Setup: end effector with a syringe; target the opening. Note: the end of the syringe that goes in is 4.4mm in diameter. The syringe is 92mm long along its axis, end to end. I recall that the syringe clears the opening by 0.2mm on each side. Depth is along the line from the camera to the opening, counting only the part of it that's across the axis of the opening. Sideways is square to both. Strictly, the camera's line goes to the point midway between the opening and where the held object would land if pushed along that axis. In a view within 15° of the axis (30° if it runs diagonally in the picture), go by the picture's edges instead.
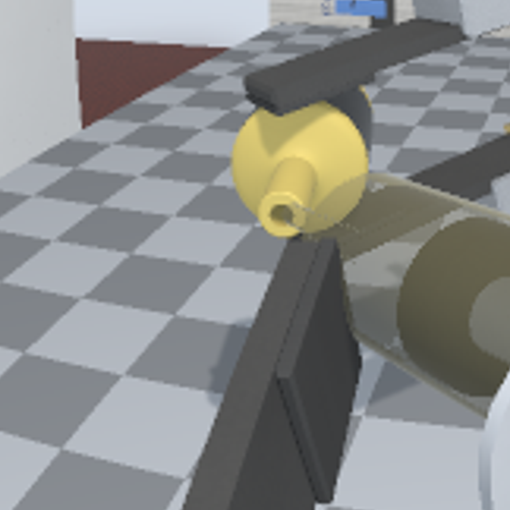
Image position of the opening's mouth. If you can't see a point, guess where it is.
[281, 215]
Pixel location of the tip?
[292, 213]
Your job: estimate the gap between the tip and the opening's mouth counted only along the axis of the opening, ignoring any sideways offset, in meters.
0.025 m
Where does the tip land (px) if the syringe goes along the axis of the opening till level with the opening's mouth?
[308, 164]
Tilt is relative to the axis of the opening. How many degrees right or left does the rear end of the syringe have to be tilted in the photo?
28.9° left.
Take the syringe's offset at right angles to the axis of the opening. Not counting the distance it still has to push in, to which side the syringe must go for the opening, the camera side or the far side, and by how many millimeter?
To the far side, 12 mm.
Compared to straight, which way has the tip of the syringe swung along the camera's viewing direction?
Away from the camera
